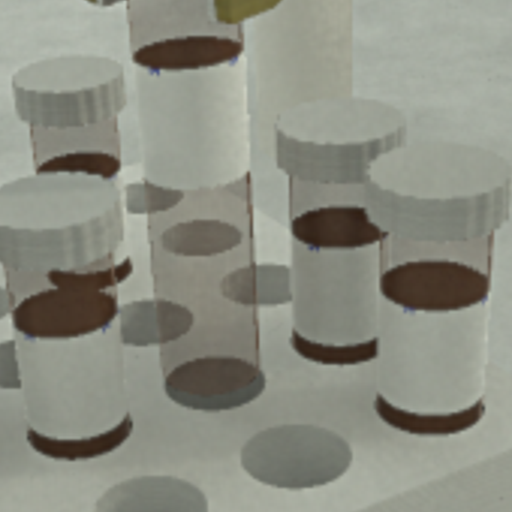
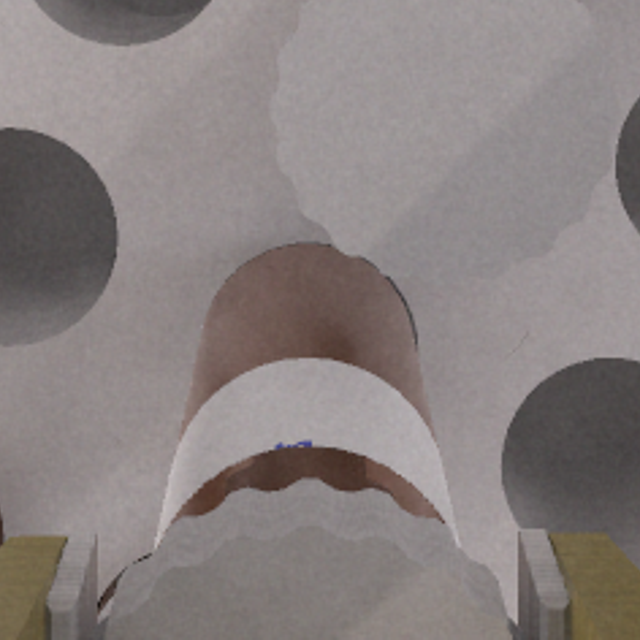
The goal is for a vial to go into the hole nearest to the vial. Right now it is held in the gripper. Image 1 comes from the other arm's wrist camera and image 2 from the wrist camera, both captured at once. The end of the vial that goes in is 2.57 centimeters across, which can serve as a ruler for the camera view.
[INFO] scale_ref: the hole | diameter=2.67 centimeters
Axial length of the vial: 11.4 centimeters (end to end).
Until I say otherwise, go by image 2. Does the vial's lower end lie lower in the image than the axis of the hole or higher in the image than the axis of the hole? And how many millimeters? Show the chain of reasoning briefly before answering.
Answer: Tip at (307, 349), hole at (309, 352)
Gap along the axis ≈ 3.9 mm
Pushed straight in, it lands at (307, 341)
Its miss has a component of 10.3 px up in the image
Scale that way ≈ 8.22 px/mm
Offset = 10.3 / 8.22 = 1.3 mm
Answer: higher, 1.3 mm
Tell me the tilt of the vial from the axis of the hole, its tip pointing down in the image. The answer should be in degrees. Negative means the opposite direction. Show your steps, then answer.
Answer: Tip at (307, 349)
50 mm back along its center line: (307, 475)
If it were straight, that would be at (294, 468)
The difference has a component of 6.4 px down in the image
At about 10.43 px/mm, that's 6.4 / 10.43 = 0.6 mm
Its back end leans asin(0.6 / 50) = 1° that way, so its tip points up in the image
Answer: -1
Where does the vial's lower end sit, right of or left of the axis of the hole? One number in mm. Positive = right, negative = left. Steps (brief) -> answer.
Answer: Tip at (307, 349), hole at (309, 352)
Gap along the axis ≈ 3.9 mm
Pushed straight in, it lands at (307, 341)
Its miss has a component of 1.3 px left
Scale that way ≈ 8.21 px/mm
Offset = 1.3 / 8.21 = 0.2 mm
Answer: -0.2
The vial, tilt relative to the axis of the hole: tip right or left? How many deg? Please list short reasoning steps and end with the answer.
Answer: Tip at (307, 349)
50 mm back along its center line: (307, 475)
If it were straight, that would be at (294, 468)
The difference has a component of 13.3 px right
At about 10.42 px/mm, that's 13.3 / 10.42 = 1.3 mm
Its back end leans asin(1.3 / 50) = 1° that way, so its tip points left
Answer: left, 1°
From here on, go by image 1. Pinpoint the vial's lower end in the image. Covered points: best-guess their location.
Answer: (211, 372)
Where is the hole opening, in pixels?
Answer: (214, 382)
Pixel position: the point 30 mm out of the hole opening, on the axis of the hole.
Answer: (208, 281)
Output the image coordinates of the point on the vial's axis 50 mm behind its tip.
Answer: (198, 194)
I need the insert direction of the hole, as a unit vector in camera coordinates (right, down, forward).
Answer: [0.08, 0.85, 0.52]
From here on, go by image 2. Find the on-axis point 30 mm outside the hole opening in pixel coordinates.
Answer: (302, 416)
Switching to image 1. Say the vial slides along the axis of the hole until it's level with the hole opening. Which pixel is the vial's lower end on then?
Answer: (212, 385)
